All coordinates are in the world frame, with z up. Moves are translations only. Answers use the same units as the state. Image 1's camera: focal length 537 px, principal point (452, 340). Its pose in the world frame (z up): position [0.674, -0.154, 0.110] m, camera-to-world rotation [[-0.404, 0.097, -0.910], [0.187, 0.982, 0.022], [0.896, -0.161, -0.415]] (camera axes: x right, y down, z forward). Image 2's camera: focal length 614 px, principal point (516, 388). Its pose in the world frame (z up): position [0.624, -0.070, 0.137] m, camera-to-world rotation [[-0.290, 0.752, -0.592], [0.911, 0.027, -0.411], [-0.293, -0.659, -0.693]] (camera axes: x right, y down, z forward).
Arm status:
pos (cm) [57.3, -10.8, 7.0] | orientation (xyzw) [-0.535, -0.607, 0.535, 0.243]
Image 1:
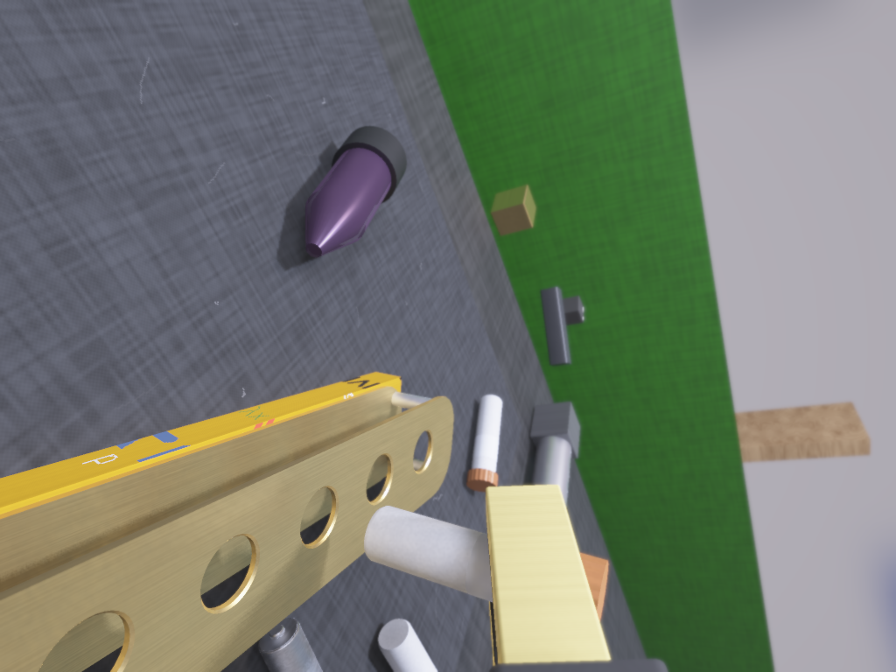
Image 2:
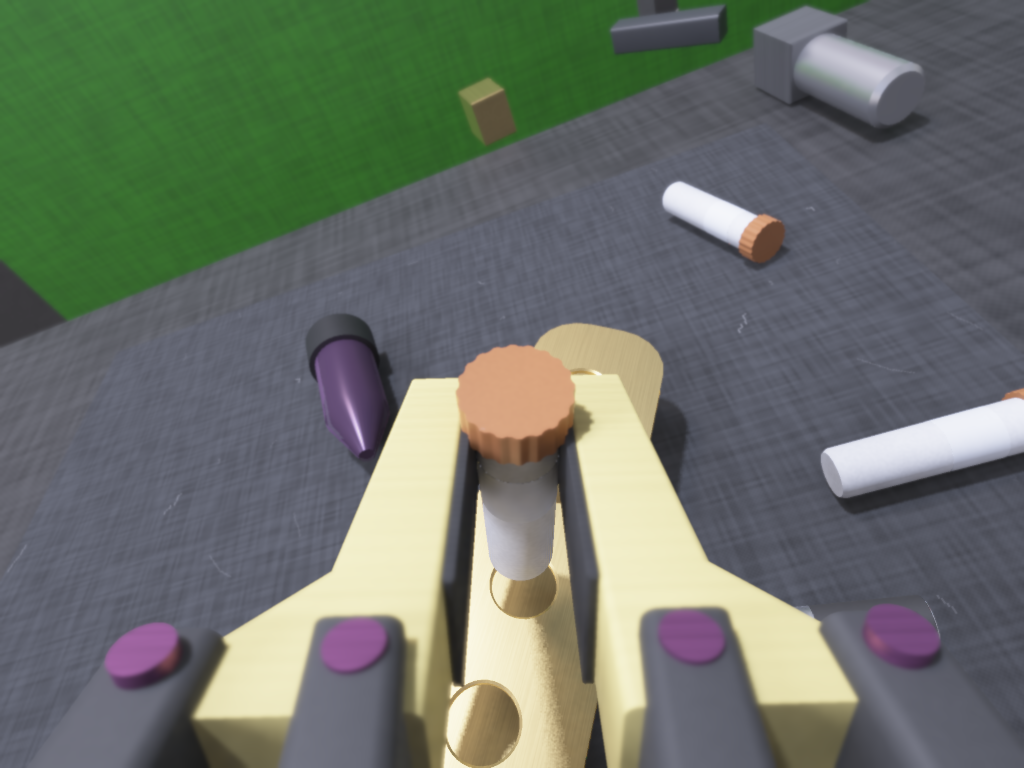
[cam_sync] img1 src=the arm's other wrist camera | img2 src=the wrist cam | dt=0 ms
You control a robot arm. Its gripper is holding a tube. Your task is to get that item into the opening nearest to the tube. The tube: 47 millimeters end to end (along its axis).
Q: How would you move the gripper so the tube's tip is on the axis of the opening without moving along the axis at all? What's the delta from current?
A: [0.0, 0.1, 0.0]
